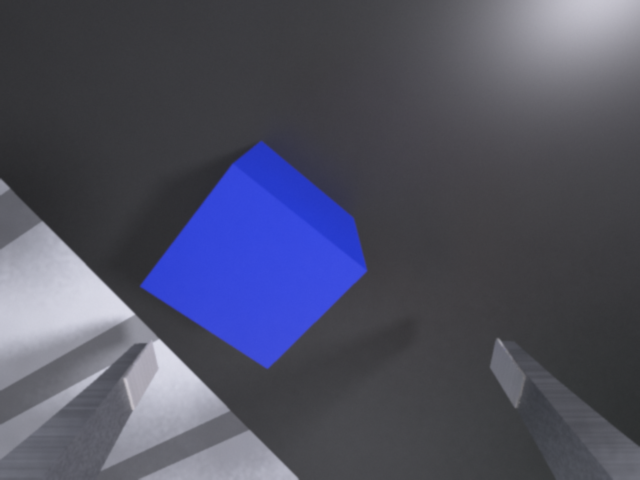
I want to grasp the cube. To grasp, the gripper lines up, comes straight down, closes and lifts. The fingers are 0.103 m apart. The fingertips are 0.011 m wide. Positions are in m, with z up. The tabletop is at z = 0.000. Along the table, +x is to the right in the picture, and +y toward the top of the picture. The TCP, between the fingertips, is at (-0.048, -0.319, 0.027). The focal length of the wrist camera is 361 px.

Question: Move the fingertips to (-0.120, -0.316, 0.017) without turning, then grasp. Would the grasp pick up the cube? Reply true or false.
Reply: false

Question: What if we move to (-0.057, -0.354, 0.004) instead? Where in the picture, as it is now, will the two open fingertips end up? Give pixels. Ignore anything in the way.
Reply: (175, 387) and (431, 385)

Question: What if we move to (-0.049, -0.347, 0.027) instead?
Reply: (169, 422) and (476, 421)
